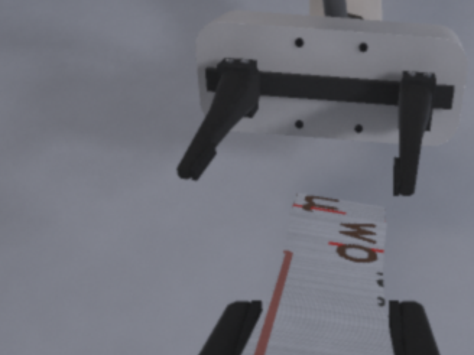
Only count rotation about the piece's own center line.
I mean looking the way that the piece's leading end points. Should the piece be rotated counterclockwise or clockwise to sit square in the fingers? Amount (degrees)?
counterclockwise, 10 deg
